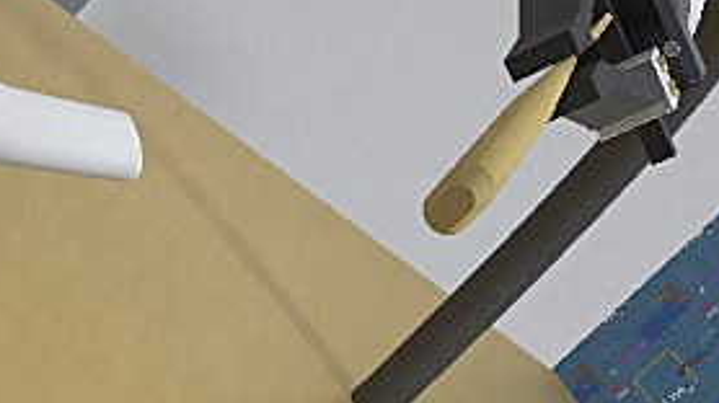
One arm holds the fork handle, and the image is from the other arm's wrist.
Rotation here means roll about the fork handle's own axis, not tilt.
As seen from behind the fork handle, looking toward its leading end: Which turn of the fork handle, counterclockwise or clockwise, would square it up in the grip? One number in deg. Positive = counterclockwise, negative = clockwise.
+19
